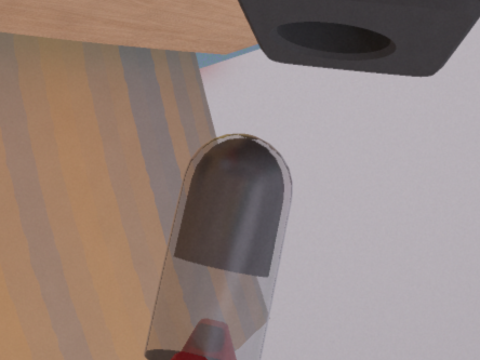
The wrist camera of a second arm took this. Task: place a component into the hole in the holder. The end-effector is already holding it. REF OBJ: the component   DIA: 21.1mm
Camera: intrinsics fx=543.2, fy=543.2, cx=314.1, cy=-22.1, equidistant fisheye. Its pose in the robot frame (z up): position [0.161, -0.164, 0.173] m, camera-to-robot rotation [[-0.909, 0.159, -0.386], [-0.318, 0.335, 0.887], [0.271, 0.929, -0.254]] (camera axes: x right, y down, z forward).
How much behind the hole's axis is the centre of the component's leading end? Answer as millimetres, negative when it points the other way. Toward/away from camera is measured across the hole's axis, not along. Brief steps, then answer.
Tip at [249, 136], hole at [332, 43]
Gap along the axis ≈ 20.0 mm
Pushed straight in, it lands at [263, 39]
Its miss has a component of 6.2 px away from the viewer
Scale that way ≈ 1.38 px/mm
Offset = 6.2 / 1.38 = 4.5 mm
=> +4.5
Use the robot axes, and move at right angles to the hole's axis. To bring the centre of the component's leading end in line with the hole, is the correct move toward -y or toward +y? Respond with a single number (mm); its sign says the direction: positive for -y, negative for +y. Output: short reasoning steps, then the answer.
Move to the right ≈ 13.7 mm, along [-0.88, -0.26, 0.39]
Move away from the viewer ≈ -4.5 mm, along [-0.23, 0.97, 0.10]
y: 13.7 × -0.26 + -4.5 × 0.97 = -7.9 mm
=> +7.9
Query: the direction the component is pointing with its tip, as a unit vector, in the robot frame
[-0.48, 0.09, -0.87]
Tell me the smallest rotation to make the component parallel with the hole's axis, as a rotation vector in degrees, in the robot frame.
[-5, -5, 2]
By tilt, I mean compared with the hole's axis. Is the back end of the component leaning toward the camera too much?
Yes
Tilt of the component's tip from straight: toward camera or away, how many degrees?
Away, 7°
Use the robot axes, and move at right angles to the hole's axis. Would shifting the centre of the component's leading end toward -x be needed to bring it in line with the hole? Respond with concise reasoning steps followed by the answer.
Move to the right ≈ 13.7 mm, along [-0.88, -0.26, 0.39]
Move away from the viewer ≈ -4.5 mm, along [-0.23, 0.97, 0.10]
x: 13.7 × -0.88 + -4.5 × -0.23 = -11.0 mm
=> Yes
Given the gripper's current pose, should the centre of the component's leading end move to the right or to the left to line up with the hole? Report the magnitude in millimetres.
Right, 13.7 mm
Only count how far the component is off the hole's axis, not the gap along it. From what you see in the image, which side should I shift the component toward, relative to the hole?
The right
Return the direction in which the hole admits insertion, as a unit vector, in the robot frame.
[-0.40, 0.00, -0.91]
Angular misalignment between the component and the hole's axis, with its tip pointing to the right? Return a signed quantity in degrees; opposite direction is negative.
+3
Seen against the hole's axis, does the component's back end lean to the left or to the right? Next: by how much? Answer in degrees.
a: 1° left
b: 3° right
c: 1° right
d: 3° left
d
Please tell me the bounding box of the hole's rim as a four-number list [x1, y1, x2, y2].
[275, 24, 390, 58]
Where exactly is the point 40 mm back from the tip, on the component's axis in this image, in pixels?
[206, 336]
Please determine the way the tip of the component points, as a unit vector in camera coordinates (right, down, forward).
[0.17, -0.85, 0.49]
